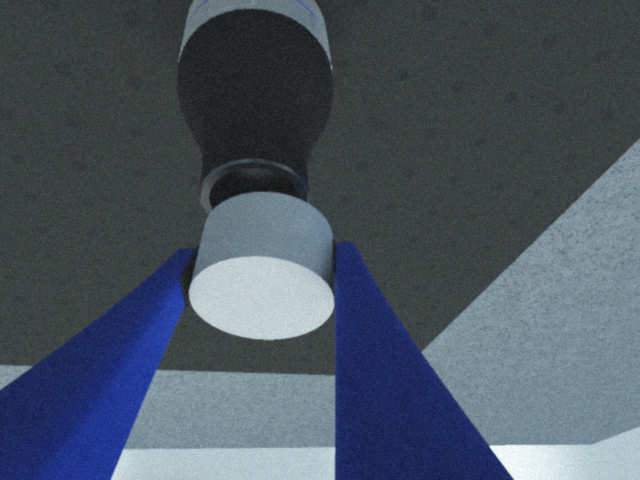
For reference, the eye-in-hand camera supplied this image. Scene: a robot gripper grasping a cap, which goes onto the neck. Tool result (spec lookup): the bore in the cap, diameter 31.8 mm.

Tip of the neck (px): (255, 201)
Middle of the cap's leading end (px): (269, 238)
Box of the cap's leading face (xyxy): [204, 191, 332, 277]
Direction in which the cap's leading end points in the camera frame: [0.00, -0.74, 0.67]
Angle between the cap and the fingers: 21 degrees
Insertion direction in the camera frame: [-0.07, -0.79, 0.60]
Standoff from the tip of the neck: 10.4 mm
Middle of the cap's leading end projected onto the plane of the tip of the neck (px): (268, 210)
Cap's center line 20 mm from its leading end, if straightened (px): (269, 302)
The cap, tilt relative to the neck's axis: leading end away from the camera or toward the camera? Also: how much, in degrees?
Away, 4 degrees
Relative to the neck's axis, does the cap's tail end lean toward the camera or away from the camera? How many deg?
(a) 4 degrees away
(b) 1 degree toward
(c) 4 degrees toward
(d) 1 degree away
c
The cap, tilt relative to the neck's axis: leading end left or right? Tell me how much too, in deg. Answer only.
Right, 5 degrees
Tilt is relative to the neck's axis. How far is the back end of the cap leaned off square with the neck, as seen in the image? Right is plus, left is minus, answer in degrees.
-5°
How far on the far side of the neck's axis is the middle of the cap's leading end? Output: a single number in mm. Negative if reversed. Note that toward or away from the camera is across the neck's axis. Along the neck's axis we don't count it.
3.9
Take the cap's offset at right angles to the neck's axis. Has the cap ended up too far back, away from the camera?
Yes
